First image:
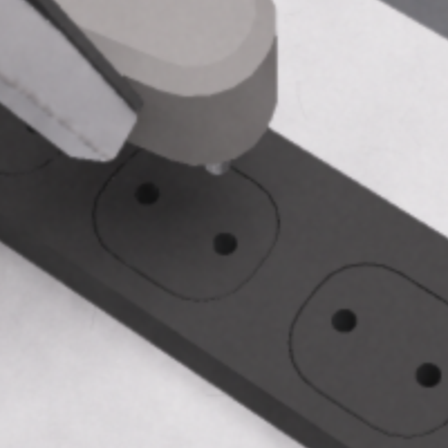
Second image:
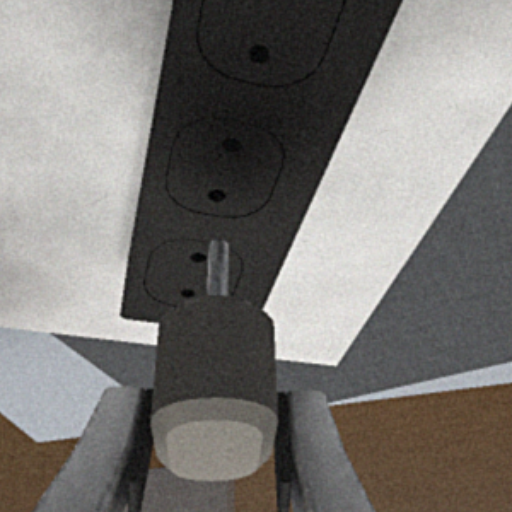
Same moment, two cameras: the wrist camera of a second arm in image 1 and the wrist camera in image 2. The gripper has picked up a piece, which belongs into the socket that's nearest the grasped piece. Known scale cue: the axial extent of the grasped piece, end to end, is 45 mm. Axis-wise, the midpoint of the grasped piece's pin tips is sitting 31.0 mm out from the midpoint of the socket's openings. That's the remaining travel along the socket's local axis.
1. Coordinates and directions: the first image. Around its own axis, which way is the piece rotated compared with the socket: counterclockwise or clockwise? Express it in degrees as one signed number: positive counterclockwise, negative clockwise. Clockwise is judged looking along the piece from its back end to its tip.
11
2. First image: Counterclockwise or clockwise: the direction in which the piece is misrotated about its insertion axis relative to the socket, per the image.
counterclockwise
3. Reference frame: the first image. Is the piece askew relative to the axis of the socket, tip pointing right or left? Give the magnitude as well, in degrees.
3 degrees left
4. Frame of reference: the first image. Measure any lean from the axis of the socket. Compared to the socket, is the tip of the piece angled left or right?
Left.
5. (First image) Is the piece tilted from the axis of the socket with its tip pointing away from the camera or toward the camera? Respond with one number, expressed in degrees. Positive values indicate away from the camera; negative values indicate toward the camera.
1
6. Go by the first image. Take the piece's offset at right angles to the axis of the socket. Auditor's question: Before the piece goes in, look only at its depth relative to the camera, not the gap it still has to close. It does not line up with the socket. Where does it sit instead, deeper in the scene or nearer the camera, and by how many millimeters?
Nearer the camera, 1 mm
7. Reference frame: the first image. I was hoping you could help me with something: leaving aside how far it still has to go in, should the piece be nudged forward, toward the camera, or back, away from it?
back
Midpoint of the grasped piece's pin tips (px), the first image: (168, 143)
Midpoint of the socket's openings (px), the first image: (185, 218)
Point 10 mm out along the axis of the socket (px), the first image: (179, 195)
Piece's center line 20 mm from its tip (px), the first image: (158, 82)
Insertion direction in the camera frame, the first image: [0.00, 0.39, 0.92]
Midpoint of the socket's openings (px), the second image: (224, 171)
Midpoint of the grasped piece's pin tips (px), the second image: (218, 267)
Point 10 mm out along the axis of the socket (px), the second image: (222, 199)
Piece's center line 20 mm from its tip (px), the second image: (216, 343)
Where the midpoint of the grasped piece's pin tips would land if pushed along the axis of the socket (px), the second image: (222, 173)
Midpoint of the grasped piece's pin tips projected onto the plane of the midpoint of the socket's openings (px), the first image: (188, 221)
